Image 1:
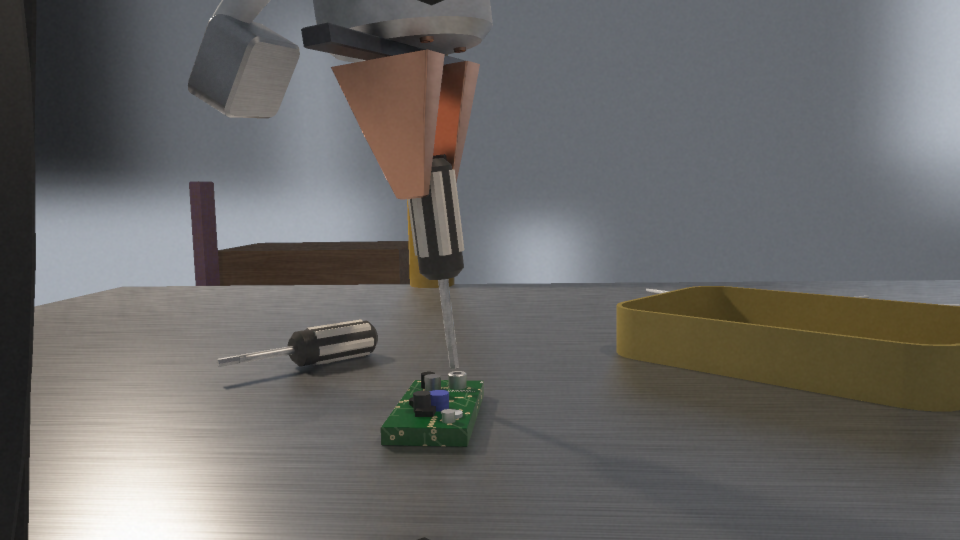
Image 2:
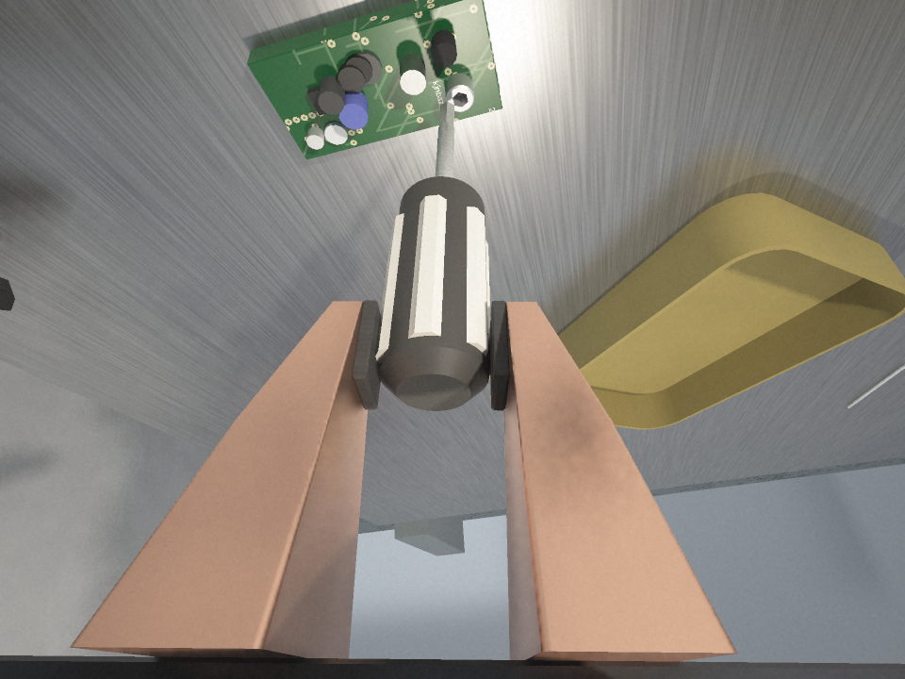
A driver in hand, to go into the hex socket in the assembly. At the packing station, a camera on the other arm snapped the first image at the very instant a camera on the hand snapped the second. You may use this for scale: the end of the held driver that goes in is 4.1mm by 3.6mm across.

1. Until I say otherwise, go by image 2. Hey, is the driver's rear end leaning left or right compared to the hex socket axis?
Left
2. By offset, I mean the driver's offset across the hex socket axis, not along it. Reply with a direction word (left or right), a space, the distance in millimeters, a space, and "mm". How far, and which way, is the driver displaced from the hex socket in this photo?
left 4 mm
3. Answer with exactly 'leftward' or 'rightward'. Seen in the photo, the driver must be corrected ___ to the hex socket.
rightward
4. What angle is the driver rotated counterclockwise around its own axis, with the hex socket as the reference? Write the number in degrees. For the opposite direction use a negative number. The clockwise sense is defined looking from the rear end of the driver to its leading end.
-13.2
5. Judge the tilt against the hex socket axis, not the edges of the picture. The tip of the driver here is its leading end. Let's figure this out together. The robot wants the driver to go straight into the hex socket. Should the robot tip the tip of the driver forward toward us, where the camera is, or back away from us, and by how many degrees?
Forward toward us, 4.7 degrees.
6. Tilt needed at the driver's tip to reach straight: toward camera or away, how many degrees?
Toward, 4.7°
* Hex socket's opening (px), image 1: (457, 373)
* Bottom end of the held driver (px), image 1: (454, 367)
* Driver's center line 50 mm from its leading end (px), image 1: (439, 248)
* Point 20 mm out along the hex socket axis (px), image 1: (456, 325)
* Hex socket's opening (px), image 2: (460, 99)
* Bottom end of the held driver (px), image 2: (447, 108)
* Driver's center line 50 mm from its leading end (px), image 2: (441, 241)
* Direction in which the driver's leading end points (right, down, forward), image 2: [0.01, -0.81, 0.58]
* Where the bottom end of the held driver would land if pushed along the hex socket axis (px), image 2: (446, 101)
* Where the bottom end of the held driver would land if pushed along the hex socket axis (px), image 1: (454, 375)
